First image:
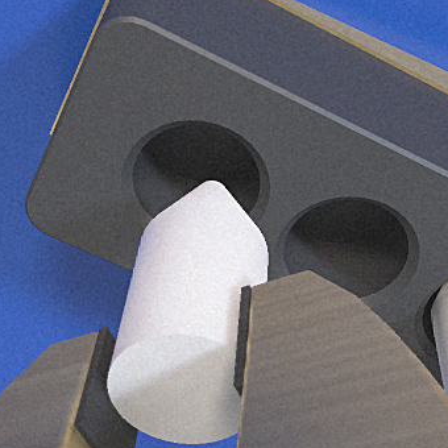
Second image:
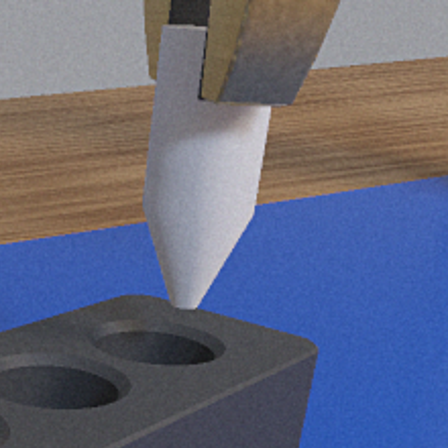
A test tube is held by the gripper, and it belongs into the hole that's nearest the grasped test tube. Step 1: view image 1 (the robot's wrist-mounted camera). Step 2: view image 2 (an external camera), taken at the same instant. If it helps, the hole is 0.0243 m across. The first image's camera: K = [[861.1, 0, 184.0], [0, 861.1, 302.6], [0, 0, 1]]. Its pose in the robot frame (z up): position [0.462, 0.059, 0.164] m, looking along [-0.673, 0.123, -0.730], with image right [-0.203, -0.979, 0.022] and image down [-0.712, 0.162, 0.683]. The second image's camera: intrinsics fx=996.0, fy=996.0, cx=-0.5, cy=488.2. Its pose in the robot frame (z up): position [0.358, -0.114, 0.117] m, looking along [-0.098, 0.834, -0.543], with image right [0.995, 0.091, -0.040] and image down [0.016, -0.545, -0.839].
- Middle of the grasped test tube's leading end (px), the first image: (212, 193)
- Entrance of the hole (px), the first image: (195, 187)
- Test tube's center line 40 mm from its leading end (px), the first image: (190, 347)
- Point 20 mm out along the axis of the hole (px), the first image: (184, 251)
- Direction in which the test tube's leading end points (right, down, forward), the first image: [0.10, -0.64, 0.76]
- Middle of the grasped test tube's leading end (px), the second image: (184, 305)
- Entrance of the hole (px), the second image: (155, 341)
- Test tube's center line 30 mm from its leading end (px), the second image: (206, 143)
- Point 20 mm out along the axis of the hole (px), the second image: (168, 242)
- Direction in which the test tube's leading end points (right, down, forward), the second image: [-0.05, 0.89, 0.46]
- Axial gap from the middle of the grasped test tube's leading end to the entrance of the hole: 9.3 mm
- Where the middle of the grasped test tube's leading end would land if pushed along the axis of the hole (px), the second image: (177, 350)
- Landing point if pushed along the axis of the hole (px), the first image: (216, 165)

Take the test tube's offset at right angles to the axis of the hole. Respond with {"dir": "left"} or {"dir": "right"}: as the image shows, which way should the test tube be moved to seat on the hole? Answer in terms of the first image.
{"dir": "left"}

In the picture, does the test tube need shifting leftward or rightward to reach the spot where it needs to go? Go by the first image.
It needs shifting leftward.

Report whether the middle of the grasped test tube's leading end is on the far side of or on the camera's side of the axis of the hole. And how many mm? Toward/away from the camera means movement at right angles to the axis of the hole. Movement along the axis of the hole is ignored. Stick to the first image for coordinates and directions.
Camera's side, 5.4 mm

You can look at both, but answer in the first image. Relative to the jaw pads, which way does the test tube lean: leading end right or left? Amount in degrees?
0°
